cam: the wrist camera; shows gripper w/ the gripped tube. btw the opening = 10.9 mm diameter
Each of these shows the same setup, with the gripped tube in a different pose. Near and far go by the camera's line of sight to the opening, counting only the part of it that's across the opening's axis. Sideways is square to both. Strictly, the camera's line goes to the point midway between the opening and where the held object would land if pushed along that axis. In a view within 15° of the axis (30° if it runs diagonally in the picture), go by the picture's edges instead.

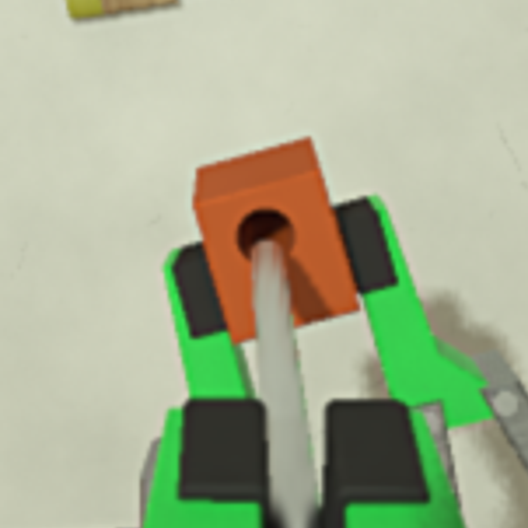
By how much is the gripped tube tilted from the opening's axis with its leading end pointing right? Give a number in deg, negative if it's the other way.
0.0
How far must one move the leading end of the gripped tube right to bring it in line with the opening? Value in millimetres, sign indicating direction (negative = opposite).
0.0
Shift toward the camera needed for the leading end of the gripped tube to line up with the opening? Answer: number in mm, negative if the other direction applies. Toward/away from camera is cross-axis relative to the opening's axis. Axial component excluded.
0.0
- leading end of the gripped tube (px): (267, 256)

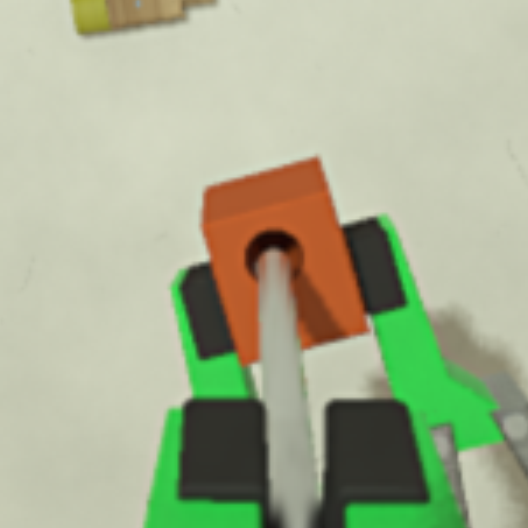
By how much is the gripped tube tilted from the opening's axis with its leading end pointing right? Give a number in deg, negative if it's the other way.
0.3
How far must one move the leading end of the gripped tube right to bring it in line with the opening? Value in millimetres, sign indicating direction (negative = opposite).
0.2
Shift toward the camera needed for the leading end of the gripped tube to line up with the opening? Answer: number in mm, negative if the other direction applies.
-1.7
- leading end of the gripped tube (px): (273, 266)

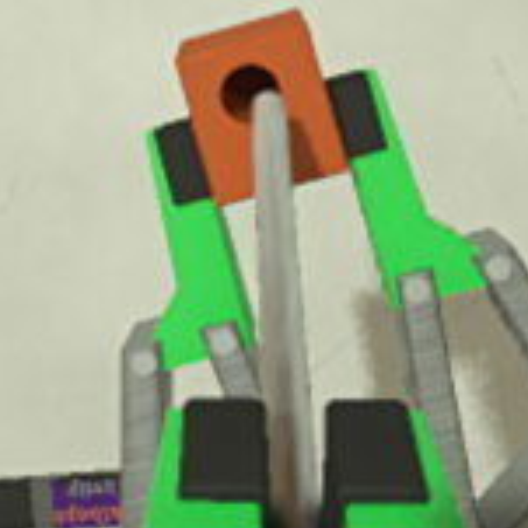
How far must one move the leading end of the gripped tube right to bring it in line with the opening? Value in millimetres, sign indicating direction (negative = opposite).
-2.9
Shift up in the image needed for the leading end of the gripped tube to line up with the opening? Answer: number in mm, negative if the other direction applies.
0.3
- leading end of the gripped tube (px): (268, 107)

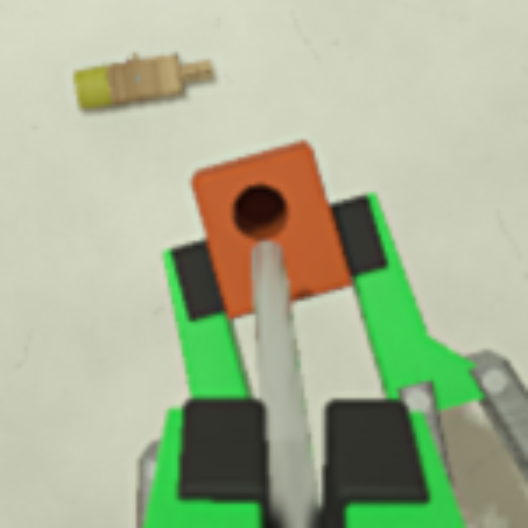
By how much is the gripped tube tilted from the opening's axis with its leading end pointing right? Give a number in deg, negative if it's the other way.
-0.5
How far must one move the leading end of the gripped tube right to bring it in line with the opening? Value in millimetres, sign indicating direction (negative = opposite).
-1.0
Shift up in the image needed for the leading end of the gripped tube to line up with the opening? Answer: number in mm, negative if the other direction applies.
5.1
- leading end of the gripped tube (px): (267, 256)

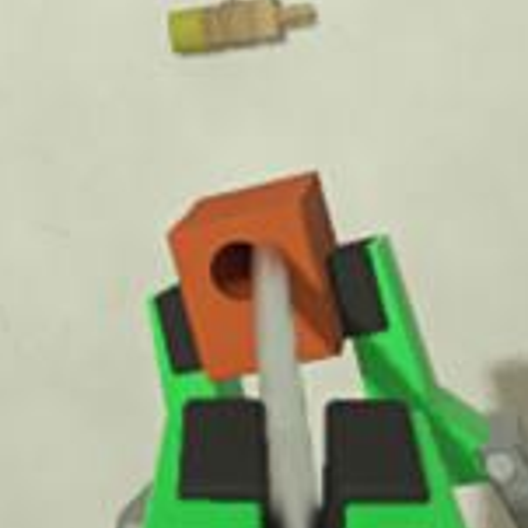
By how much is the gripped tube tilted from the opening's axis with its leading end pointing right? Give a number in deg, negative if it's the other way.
-9.4
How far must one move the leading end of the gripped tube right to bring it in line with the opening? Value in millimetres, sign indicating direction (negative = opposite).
-2.7
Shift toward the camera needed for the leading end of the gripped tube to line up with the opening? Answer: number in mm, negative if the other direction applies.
-5.0
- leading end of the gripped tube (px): (267, 256)

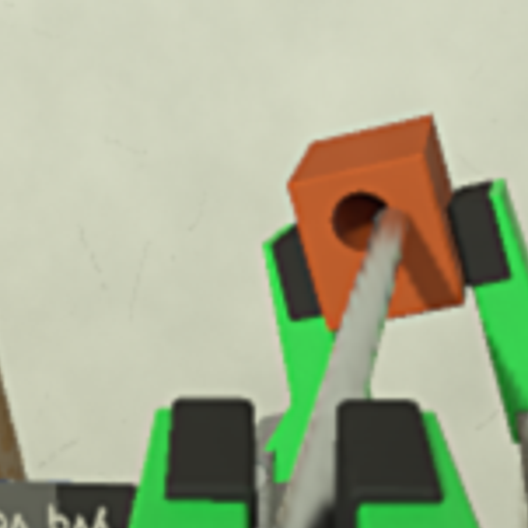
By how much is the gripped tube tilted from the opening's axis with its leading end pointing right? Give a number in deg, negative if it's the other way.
0.4
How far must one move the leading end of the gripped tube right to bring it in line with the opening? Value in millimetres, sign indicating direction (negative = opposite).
-4.8
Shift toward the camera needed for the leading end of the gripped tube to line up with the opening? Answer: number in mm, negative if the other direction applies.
-2.2
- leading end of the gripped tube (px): (392, 223)
